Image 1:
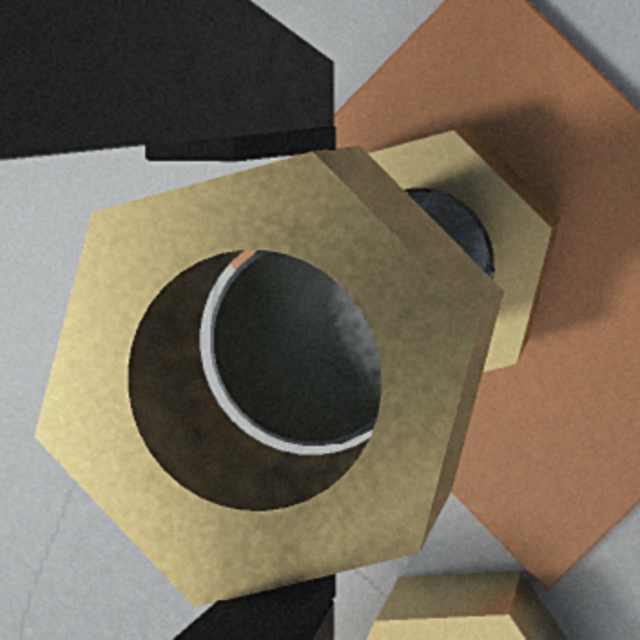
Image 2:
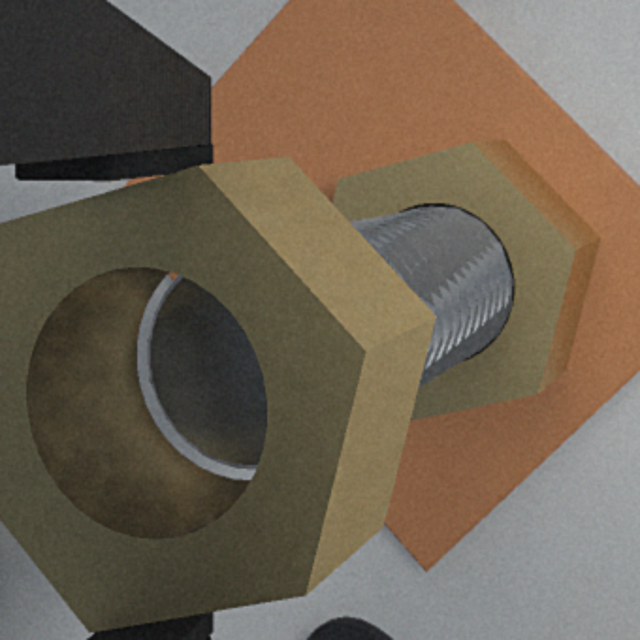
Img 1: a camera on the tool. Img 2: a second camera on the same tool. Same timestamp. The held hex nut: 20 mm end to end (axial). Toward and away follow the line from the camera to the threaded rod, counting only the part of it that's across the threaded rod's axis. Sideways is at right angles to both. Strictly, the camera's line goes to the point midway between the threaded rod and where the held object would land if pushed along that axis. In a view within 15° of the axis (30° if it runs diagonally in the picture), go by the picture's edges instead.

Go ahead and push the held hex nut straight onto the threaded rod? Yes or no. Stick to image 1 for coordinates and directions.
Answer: Yes. It's lined up and straight, so guide it straight on.
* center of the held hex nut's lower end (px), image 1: (309, 341)
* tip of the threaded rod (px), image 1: (309, 342)
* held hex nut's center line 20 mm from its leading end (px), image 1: (254, 379)
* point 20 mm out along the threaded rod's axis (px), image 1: (255, 381)
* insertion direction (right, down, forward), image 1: [0.11, 0.00, 0.99]
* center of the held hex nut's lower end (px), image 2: (240, 362)
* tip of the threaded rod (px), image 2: (242, 360)
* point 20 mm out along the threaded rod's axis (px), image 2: (147, 398)
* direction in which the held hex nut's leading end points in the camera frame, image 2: [0.33, -0.01, 0.95]
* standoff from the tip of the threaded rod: 0.3 mm
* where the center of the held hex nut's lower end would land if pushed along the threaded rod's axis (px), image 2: (242, 361)
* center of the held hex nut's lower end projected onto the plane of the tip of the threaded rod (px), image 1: (309, 341)
